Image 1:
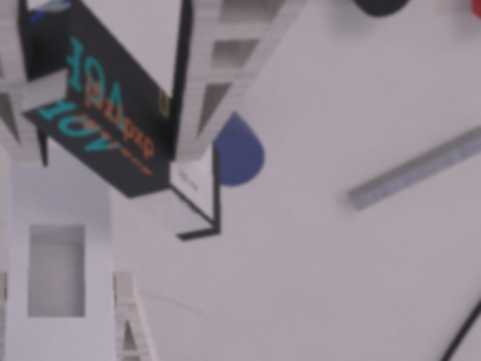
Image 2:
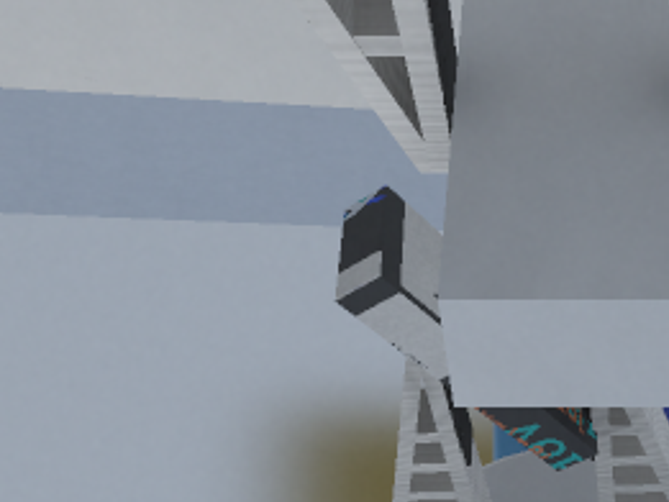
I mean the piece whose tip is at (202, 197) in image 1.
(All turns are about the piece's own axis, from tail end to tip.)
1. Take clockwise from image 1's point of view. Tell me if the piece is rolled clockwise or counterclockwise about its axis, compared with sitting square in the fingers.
clockwise
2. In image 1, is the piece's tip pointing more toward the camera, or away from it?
away
